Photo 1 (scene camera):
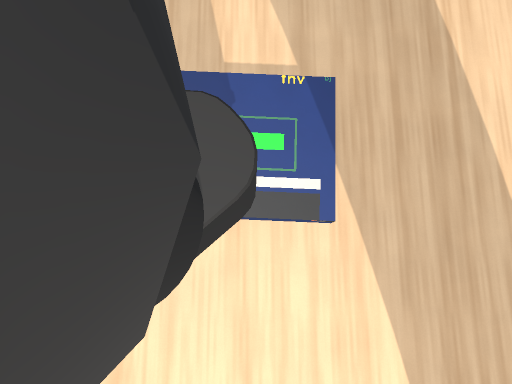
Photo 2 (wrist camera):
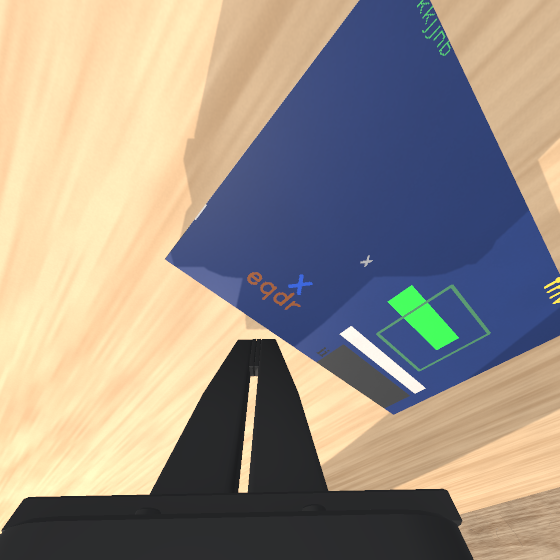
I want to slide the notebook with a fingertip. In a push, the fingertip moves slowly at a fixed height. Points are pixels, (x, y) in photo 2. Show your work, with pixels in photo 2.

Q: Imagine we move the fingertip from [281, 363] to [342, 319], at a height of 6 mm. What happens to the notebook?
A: Center of mass: [388, 286]
The line of the push goes through the center of mass.
That leaves almost no lever to turn it.
Answer: It slides along with almost no turn.
